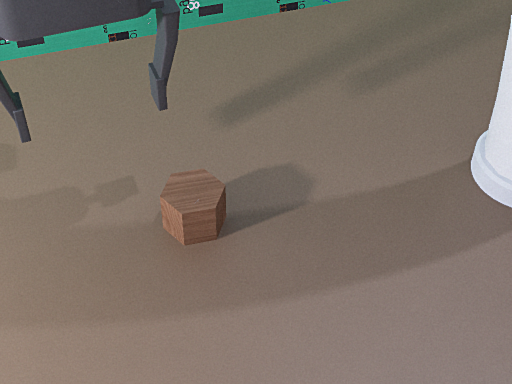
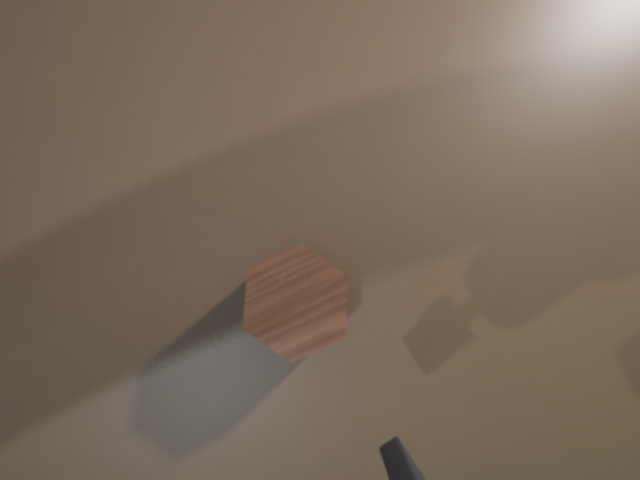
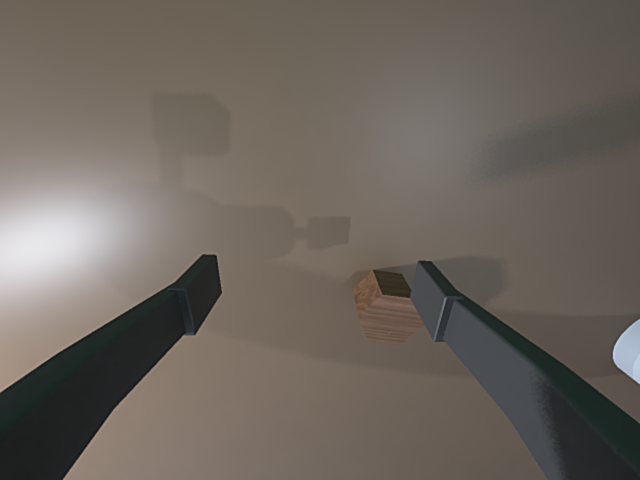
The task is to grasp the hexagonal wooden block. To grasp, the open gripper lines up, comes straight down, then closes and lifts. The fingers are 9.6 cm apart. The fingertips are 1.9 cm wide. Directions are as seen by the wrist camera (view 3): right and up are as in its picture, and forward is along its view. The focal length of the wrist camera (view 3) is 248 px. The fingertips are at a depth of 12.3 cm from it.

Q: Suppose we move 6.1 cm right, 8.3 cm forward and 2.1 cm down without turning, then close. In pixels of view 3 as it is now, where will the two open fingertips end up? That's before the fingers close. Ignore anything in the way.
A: (334, 286) and (449, 289)

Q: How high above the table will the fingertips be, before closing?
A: 0.9 cm

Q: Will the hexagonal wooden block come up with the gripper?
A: Yes

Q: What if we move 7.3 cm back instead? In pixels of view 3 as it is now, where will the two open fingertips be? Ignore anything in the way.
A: (73, 325) and (547, 337)

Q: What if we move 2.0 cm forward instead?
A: (233, 269) and (400, 274)

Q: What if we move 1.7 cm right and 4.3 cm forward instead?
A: (271, 265) and (415, 269)

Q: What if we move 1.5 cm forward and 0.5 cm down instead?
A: (230, 280) and (403, 285)

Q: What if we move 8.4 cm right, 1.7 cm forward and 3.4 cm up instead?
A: (380, 210) and (549, 215)

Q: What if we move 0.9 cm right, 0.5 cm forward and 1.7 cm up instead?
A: (240, 239) and (426, 245)

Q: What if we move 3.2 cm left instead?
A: (154, 274) and (348, 280)

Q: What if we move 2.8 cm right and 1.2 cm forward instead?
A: (280, 271) and (456, 276)
